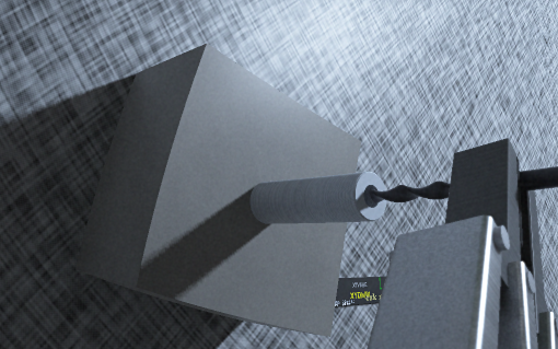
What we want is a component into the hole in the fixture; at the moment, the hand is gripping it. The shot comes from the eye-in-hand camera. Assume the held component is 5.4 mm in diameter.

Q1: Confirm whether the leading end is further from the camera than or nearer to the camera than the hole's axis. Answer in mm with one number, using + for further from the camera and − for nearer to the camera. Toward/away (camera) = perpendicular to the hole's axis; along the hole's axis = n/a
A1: -0.7

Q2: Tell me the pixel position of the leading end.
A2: (373, 195)

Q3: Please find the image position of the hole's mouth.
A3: (371, 196)

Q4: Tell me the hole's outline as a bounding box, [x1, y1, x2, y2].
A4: [363, 184, 379, 207]

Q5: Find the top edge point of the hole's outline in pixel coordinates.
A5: (370, 184)

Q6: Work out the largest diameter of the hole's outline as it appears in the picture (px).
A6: 23 px

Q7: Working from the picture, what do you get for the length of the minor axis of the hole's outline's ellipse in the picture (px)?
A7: 15 px

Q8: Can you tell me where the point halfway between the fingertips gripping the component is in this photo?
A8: (495, 174)

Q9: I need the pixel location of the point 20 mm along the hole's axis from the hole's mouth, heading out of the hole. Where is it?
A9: (423, 191)

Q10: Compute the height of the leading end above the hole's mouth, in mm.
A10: 1.2 mm

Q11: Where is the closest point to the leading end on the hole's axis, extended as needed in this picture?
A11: (374, 196)

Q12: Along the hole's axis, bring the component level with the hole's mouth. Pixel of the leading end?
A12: (370, 196)

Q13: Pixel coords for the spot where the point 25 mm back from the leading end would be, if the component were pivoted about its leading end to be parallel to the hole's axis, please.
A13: (440, 190)
